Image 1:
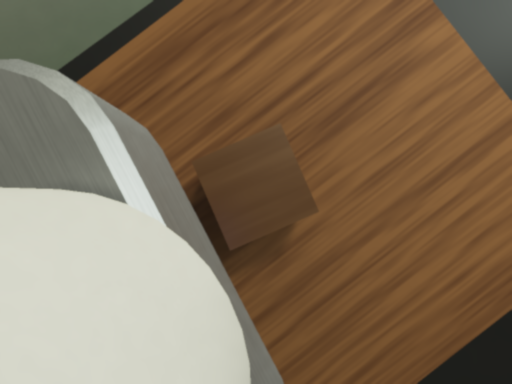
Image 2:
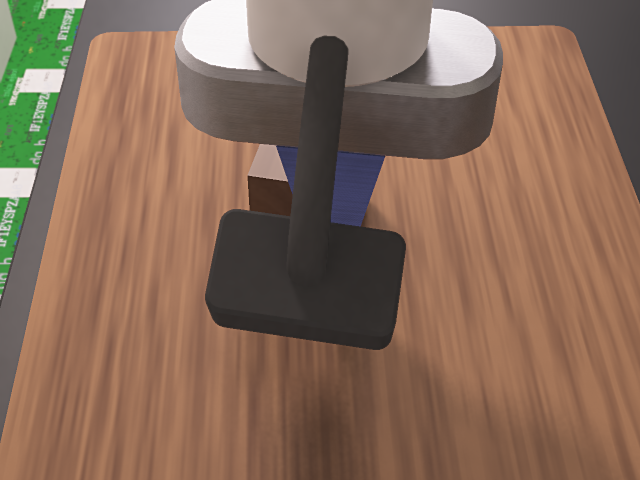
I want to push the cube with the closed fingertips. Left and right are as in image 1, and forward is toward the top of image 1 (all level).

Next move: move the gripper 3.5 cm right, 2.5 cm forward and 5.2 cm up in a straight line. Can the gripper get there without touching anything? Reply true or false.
false
